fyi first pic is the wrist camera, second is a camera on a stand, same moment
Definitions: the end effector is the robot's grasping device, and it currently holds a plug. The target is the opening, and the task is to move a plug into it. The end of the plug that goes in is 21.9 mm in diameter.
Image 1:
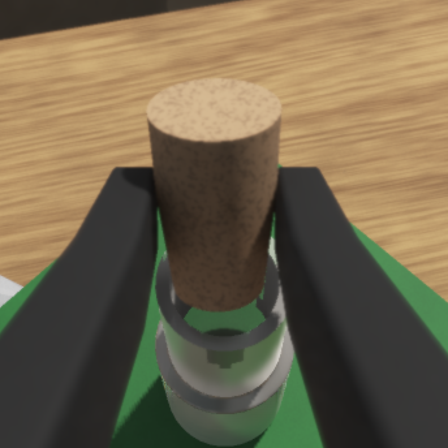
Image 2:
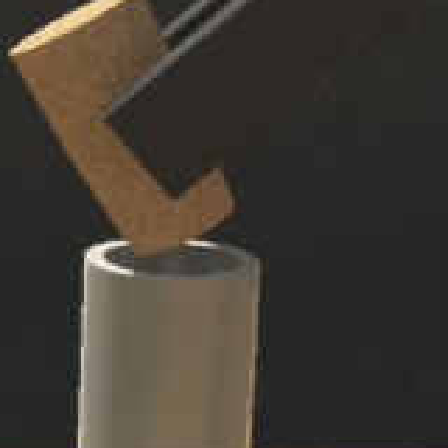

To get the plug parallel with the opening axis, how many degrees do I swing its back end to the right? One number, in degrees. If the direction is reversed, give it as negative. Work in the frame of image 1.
+1
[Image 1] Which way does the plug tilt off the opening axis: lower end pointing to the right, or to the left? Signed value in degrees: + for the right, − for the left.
+1
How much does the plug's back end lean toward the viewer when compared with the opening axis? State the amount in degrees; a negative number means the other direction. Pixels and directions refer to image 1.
-29
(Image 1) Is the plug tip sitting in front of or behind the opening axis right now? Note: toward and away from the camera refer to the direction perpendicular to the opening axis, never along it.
In front
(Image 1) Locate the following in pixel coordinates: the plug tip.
[218, 280]
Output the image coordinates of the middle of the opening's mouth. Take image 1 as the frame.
[224, 282]
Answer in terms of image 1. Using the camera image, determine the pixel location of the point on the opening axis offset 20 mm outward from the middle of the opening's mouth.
[224, 243]
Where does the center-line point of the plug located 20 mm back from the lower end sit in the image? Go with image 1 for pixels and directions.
[216, 196]
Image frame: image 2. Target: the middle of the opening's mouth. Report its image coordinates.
[171, 258]
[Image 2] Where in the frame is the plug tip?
[183, 228]
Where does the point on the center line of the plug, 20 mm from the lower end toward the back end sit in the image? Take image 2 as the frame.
[127, 120]
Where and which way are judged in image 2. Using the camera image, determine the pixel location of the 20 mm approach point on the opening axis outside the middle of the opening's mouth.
[177, 138]
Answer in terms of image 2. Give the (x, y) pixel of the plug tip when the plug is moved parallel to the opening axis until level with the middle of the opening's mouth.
[182, 260]
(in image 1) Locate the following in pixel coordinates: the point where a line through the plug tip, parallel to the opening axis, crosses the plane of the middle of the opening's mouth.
[218, 290]
